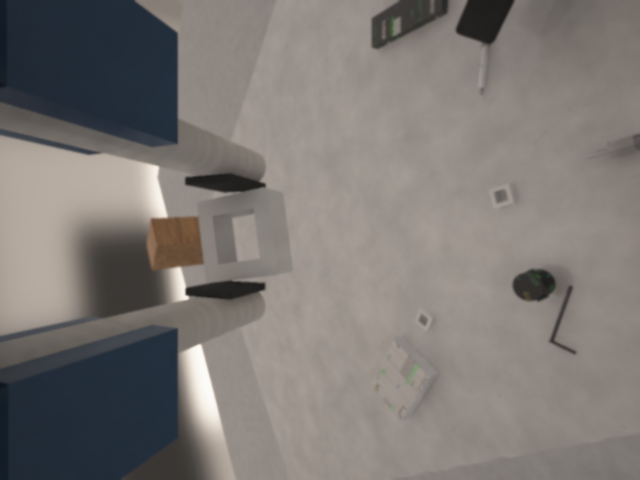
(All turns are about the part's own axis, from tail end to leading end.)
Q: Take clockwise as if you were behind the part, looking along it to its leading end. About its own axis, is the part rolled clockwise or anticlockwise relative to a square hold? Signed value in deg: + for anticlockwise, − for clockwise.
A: 8
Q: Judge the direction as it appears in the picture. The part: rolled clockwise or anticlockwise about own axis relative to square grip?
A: Anticlockwise
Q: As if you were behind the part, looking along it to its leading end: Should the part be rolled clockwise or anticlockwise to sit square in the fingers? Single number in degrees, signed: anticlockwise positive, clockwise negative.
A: -8
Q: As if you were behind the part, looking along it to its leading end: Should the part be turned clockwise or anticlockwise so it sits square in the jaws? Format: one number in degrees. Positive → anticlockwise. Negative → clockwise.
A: -8
